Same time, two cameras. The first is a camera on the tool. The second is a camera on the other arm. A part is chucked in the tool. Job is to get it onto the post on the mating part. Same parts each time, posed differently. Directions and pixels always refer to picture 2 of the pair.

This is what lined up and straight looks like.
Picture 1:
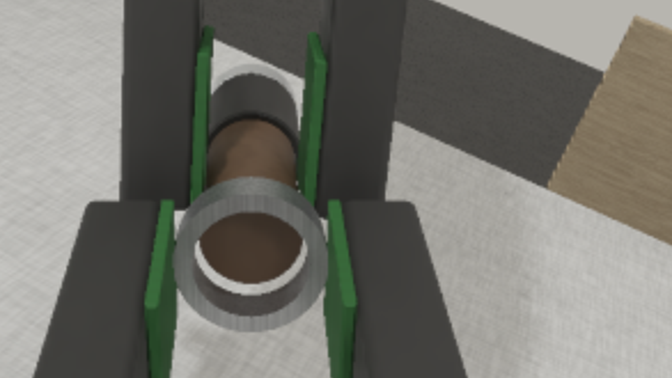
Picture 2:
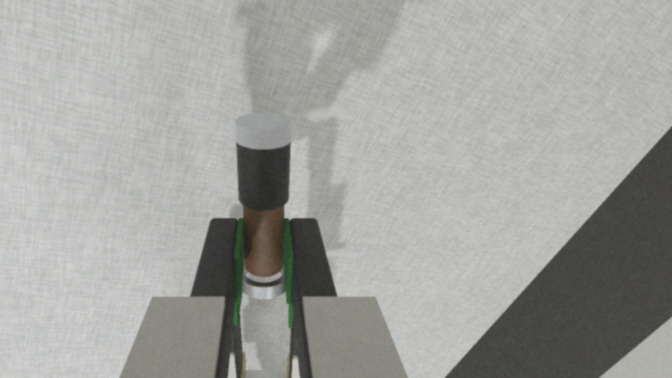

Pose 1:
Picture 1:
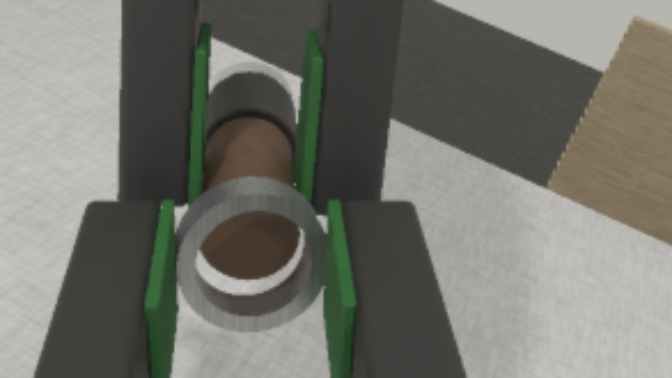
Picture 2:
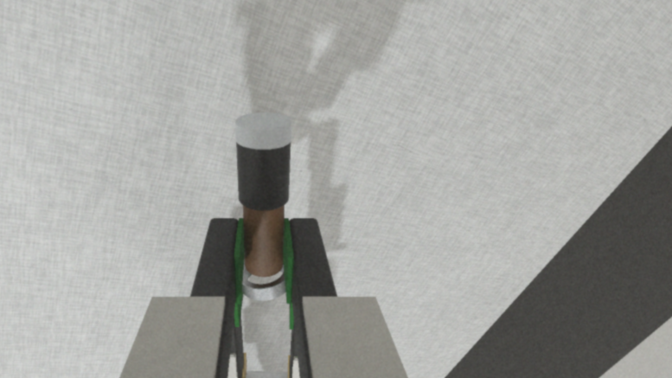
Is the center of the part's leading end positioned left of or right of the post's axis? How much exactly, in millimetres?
0.0 mm

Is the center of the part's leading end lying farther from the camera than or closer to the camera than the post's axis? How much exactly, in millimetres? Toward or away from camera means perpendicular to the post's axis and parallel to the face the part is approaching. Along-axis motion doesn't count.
farther, 0.2 mm

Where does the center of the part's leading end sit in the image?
(263, 269)

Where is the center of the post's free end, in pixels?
(263, 264)

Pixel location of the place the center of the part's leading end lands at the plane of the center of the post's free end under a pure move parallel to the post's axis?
(263, 263)

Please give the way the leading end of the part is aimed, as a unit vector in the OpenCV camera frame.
[-0.15, -0.88, -0.44]

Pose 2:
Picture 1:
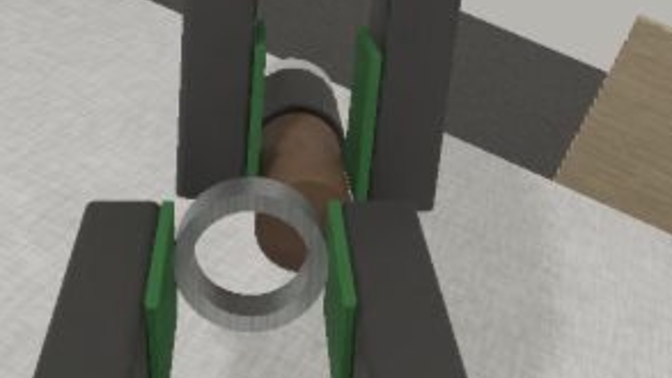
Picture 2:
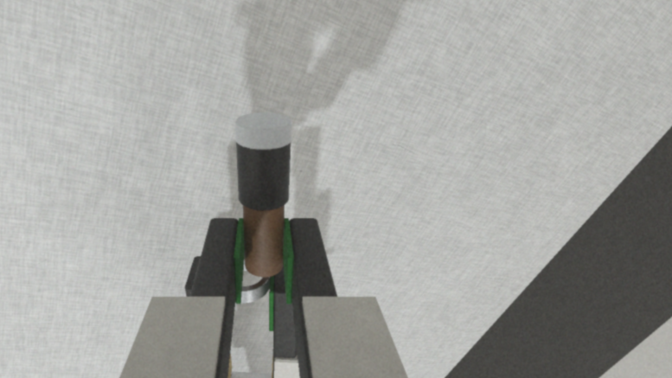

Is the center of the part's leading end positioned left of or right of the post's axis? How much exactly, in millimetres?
left, 10.1 mm

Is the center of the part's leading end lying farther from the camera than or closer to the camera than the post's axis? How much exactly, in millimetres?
farther, 1.4 mm

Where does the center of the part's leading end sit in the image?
(243, 272)

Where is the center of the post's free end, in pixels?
(263, 264)

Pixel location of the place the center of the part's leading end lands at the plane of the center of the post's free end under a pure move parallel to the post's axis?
(243, 262)

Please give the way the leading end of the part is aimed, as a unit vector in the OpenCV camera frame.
[0.00, -0.89, -0.46]

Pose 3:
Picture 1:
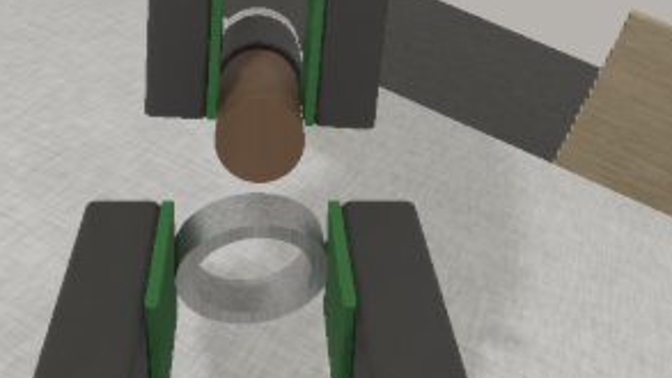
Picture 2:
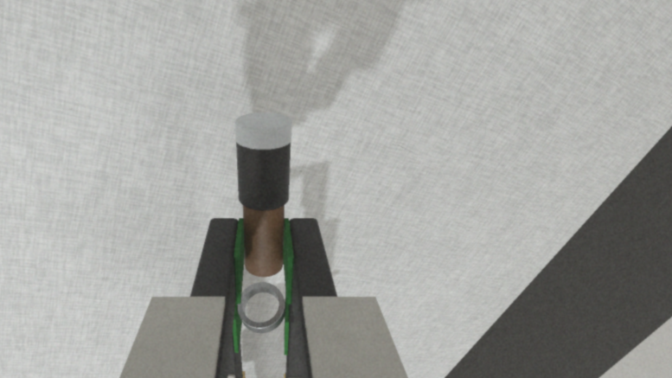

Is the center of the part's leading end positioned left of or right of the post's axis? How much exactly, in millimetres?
left, 1.8 mm

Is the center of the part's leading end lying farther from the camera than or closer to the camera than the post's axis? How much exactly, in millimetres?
farther, 6.8 mm

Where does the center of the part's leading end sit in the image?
(260, 304)

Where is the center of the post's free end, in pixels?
(263, 264)

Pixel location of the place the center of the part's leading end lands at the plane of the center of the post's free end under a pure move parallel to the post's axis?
(260, 255)

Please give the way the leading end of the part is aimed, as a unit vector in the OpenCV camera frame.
[-0.14, -0.65, -0.75]
